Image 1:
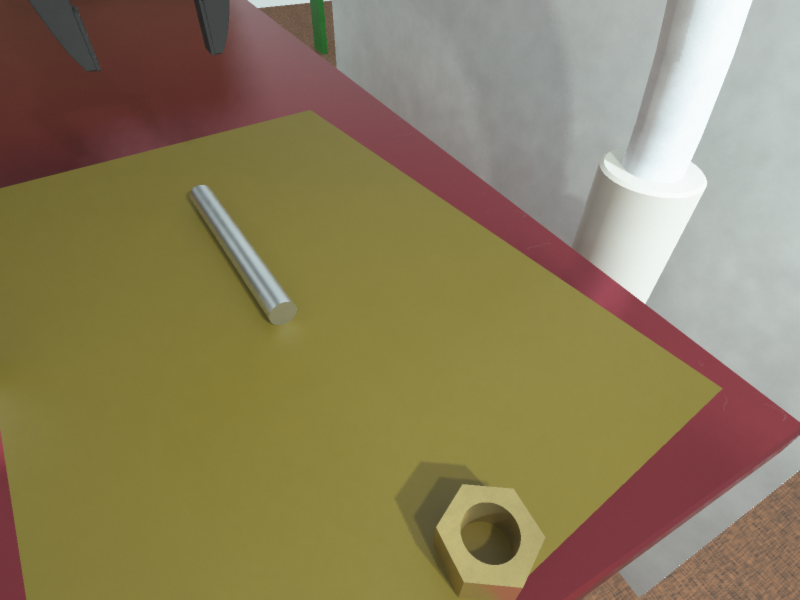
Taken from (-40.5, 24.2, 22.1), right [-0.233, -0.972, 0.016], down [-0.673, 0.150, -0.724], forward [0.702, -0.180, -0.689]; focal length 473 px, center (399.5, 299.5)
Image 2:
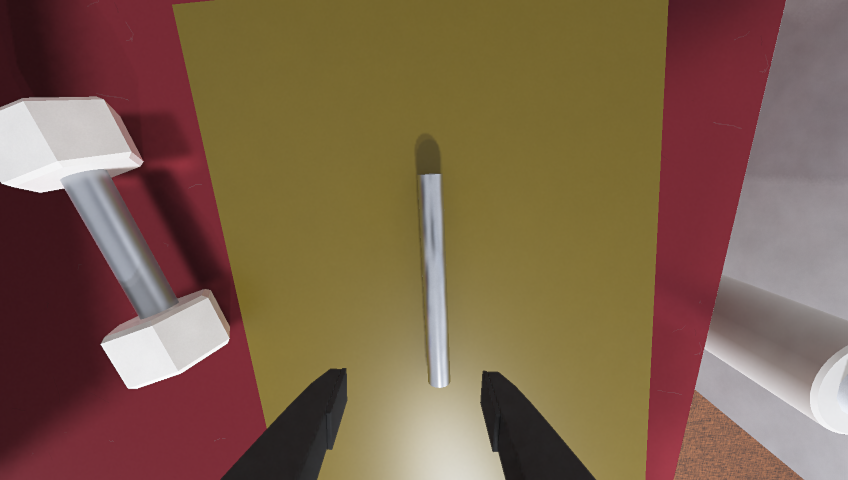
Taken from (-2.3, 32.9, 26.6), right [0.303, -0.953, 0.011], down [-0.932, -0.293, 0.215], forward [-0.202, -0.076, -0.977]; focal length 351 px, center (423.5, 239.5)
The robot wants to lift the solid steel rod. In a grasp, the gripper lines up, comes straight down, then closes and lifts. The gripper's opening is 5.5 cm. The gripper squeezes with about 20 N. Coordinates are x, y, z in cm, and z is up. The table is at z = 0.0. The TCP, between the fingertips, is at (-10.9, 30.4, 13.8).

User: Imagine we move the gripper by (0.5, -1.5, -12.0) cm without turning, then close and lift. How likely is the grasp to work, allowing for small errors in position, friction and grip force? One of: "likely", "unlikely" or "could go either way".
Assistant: unlikely

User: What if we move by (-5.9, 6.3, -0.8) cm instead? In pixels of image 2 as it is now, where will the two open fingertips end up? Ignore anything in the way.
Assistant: (182, 448) and (304, 450)

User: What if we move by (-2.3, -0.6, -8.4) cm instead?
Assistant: (372, 337) and (456, 339)
